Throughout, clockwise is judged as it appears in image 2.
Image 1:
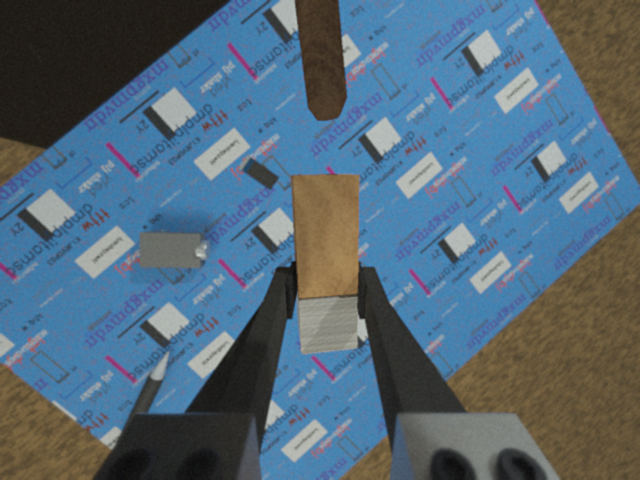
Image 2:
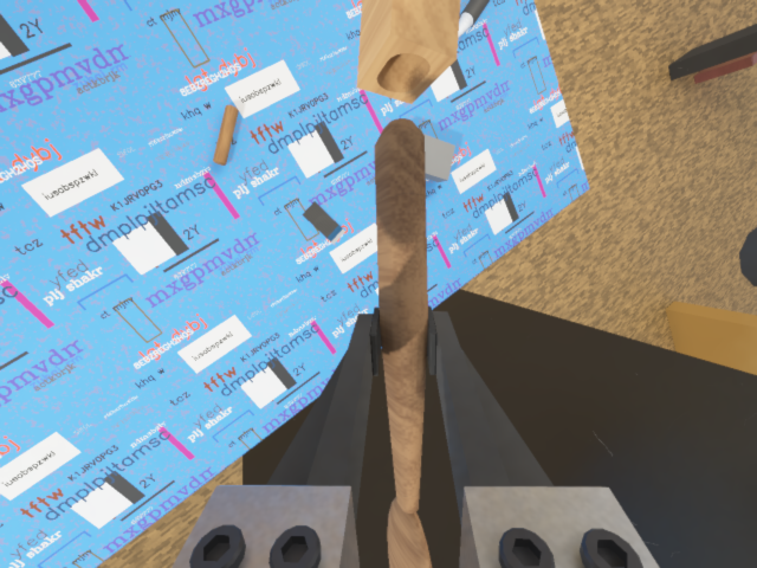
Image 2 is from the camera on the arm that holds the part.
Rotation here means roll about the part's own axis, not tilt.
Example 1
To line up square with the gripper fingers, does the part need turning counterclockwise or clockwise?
counterclockwise
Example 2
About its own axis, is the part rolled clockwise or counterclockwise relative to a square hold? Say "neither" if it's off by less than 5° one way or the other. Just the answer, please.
clockwise
